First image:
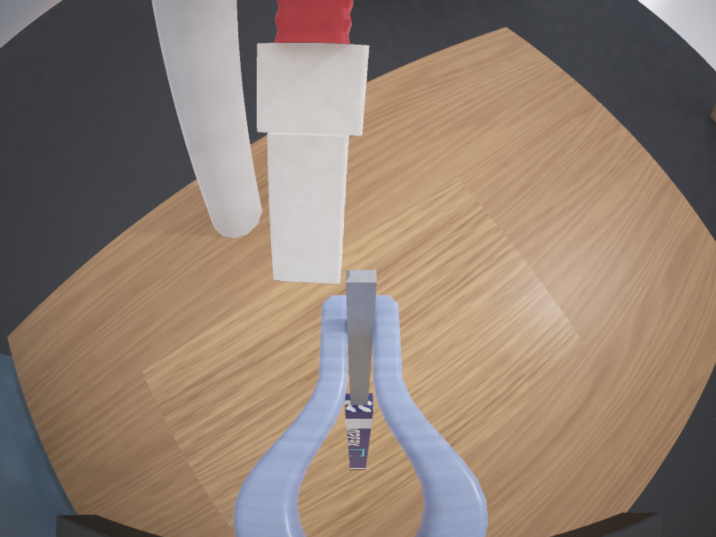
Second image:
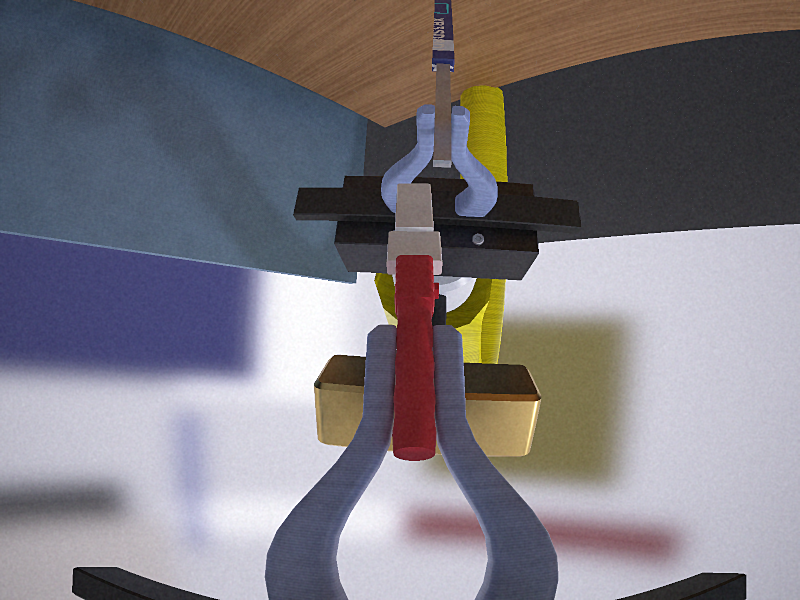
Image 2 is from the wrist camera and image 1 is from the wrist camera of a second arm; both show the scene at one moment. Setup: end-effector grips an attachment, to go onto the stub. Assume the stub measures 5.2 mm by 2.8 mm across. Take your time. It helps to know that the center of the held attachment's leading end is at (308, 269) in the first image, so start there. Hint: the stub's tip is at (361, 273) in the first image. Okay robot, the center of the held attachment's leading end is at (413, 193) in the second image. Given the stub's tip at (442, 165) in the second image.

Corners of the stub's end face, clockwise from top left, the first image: (350, 270), (372, 270), (372, 276), (349, 276)
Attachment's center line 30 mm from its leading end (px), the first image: (313, 49)
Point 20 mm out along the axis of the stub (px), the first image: (362, 170)
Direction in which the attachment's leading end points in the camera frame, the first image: [-0.07, 0.84, 0.53]
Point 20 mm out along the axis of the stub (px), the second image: (440, 219)
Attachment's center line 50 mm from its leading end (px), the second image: (414, 336)
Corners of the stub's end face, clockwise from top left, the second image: (435, 163), (448, 163), (448, 167), (435, 166)
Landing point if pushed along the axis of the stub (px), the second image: (415, 177)
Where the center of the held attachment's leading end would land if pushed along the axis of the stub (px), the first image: (313, 297)
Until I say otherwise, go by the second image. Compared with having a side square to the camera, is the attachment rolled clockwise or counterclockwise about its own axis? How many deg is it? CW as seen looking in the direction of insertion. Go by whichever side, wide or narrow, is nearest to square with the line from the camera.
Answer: Clockwise, 0.8 deg
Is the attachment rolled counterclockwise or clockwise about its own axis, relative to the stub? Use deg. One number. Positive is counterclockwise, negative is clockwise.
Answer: -0.7
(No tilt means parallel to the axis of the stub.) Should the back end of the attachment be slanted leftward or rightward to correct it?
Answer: It should be slanted leftward.
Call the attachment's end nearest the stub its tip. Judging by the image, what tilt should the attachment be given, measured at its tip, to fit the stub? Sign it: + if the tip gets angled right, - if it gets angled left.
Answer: 3.5°
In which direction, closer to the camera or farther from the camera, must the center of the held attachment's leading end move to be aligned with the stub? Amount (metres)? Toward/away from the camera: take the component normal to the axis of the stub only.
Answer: Closer, 0.005 m
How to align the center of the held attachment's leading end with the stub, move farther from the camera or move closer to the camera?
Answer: Closer
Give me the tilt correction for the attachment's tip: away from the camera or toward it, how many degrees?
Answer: Toward the camera, 14.6°
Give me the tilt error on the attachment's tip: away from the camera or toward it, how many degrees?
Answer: Away from the camera, 14.6°
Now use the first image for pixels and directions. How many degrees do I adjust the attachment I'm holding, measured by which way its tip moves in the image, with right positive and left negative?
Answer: 5.0°
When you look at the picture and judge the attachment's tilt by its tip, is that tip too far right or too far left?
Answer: The tip is too far left.
